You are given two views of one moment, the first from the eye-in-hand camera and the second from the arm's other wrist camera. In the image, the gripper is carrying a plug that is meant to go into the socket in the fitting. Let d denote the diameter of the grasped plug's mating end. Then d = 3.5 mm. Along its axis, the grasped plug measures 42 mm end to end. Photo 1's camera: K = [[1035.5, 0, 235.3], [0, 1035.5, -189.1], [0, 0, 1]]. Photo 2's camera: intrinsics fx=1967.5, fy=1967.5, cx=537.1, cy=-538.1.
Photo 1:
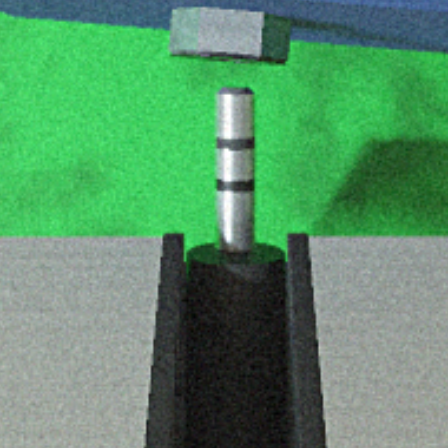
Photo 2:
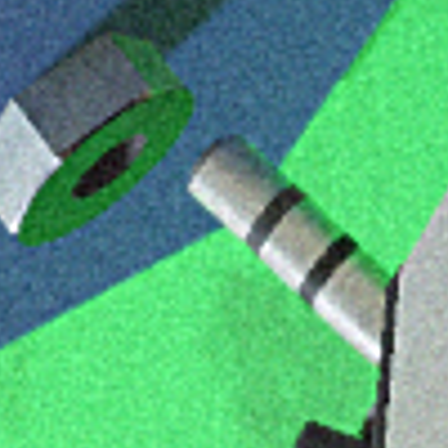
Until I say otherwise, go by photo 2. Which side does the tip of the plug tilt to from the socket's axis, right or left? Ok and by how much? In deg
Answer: 8° left
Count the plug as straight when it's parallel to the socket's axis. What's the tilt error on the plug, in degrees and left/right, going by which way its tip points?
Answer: 8° left
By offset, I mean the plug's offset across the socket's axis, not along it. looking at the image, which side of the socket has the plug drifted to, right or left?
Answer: right
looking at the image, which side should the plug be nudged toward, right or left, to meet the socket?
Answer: left
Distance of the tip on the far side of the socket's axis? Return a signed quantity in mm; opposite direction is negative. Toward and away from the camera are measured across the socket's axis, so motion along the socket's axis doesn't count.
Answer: 2.6
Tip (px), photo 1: (235, 86)
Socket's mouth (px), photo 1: (228, 59)
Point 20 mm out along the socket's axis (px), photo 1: (207, 314)
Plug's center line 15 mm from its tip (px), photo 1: (235, 264)
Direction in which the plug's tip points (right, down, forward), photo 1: [0.00, -0.99, 0.17]
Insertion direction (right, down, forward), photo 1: [0.08, -0.96, 0.27]
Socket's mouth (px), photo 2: (108, 166)
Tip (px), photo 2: (208, 156)
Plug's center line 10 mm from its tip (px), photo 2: (359, 296)
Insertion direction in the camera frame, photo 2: [-0.67, -0.62, 0.41]
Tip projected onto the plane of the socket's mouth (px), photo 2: (182, 123)
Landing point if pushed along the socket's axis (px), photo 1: (237, 62)
